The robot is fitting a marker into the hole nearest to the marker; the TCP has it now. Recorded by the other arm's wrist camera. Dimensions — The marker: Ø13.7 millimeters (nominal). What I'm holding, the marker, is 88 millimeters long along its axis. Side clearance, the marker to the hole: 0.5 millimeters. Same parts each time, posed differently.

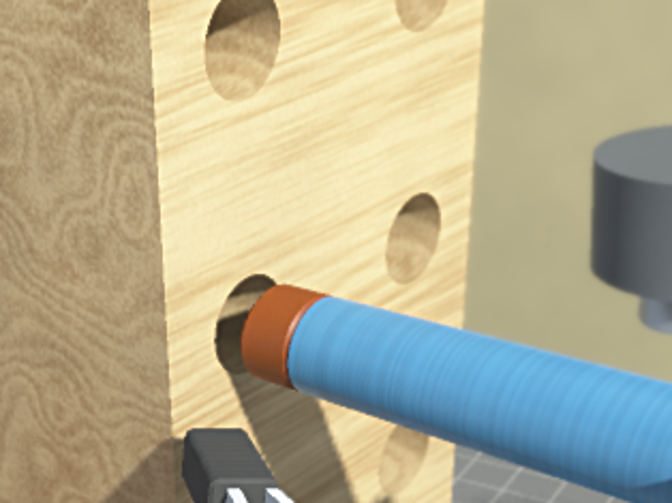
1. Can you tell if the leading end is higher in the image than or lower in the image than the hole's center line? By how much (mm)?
0.0 mm

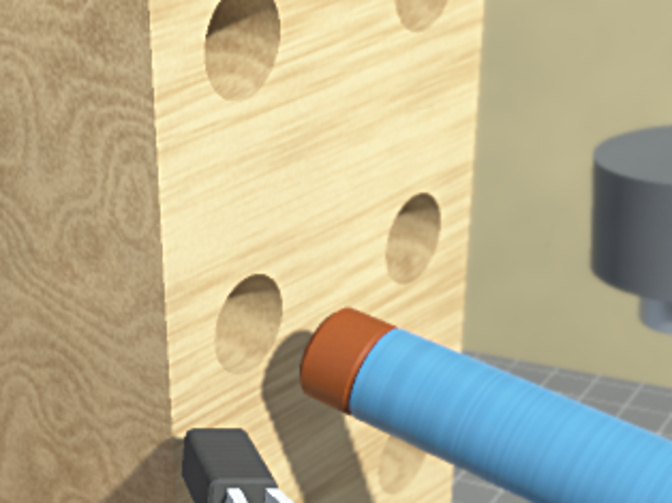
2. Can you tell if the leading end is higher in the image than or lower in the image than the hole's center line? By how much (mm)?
0.4 mm lower
